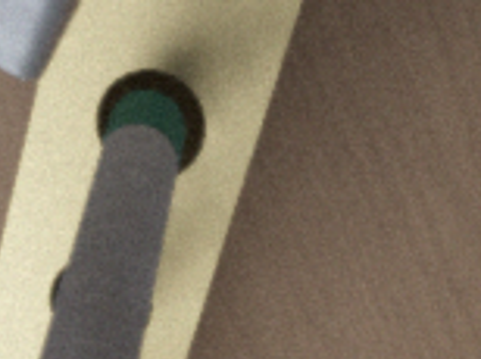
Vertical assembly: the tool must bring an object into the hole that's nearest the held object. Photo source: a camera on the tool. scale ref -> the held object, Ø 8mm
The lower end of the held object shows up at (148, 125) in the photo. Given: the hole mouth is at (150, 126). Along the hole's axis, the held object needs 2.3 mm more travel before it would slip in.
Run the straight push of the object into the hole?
Yes. It's lined up and straight, so guide it straight in.
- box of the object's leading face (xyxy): [120, 96, 176, 153]
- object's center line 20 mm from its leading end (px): (129, 200)
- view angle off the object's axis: 21°
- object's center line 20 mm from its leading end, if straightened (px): (129, 200)
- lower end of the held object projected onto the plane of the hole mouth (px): (150, 117)
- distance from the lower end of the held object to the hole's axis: 0.9 mm
